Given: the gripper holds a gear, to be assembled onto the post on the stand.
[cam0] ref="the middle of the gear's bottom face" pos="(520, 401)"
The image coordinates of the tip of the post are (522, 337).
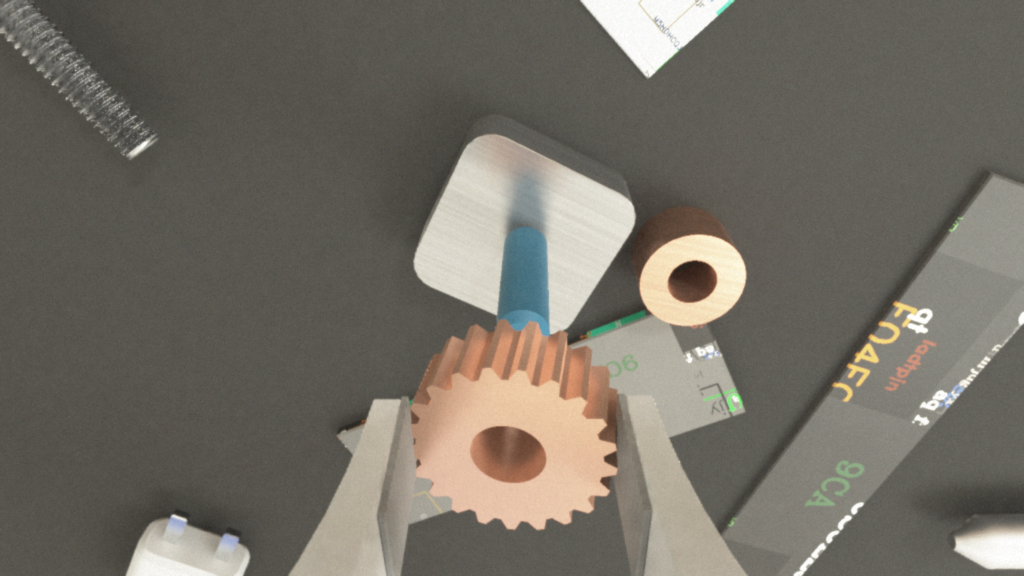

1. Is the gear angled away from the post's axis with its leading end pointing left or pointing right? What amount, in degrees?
7.4° right
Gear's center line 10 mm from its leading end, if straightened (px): (519, 438)
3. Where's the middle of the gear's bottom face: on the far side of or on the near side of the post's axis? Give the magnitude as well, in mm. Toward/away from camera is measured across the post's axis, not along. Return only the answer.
4.9 mm to the near side
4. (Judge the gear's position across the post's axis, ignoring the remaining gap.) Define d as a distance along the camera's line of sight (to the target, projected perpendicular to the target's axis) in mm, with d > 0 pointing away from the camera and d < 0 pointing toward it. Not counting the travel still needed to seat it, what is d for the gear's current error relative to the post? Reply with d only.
-4.9
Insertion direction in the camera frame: [0.03, -0.50, 0.87]
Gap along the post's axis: 28.8 mm
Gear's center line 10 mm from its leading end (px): (511, 438)
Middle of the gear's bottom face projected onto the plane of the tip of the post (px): (523, 320)
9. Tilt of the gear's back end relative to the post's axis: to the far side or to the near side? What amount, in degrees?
0.7° to the far side
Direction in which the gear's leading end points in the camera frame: [0.15, -0.50, 0.85]
